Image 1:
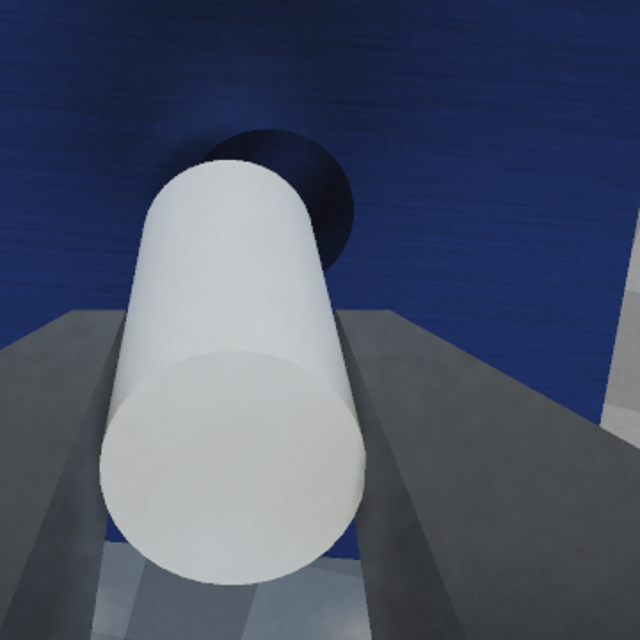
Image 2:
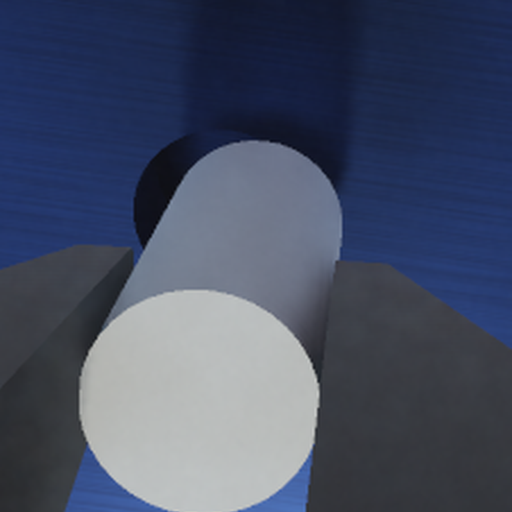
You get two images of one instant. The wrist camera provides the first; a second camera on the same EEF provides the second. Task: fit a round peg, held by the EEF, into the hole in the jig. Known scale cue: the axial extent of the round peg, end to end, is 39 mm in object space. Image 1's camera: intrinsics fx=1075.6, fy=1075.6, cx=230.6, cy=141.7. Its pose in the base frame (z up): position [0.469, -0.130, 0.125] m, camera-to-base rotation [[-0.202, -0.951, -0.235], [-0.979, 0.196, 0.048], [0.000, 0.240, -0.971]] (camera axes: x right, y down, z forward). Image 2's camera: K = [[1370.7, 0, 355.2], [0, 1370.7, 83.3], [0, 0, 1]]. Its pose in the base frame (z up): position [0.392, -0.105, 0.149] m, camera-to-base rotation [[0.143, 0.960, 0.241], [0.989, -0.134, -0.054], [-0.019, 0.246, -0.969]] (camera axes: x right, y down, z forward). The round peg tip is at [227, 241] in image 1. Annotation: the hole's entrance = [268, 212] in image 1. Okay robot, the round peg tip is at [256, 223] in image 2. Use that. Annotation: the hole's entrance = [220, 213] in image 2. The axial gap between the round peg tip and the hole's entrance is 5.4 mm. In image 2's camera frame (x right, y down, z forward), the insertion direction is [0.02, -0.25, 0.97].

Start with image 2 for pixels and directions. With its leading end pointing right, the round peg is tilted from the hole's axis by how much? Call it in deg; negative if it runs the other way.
1

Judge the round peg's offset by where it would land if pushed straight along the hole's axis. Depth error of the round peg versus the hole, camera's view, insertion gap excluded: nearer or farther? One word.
nearer

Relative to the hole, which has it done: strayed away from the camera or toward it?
toward

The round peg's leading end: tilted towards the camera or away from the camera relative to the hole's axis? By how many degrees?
2° away

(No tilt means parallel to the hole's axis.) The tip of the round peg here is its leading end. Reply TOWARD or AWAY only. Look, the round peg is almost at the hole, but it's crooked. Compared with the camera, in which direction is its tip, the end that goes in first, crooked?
AWAY
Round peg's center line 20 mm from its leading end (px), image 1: [230, 333]
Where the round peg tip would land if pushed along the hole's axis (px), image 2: [261, 205]
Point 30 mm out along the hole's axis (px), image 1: [281, 335]
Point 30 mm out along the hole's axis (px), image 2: [175, 343]

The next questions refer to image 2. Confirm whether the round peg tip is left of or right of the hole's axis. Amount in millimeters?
4 mm right

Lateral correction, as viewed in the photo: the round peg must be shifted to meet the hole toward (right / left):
Left
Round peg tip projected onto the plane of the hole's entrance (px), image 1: [227, 223]
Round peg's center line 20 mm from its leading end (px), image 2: [232, 300]

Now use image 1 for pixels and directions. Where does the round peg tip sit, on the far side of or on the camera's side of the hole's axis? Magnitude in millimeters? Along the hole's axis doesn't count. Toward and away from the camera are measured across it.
1 mm to the far side
